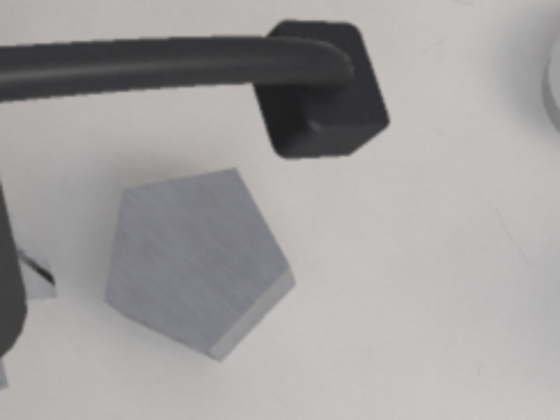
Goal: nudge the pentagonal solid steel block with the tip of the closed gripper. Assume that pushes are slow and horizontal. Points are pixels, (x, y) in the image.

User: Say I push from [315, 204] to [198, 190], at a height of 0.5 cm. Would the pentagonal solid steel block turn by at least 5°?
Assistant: Yes.
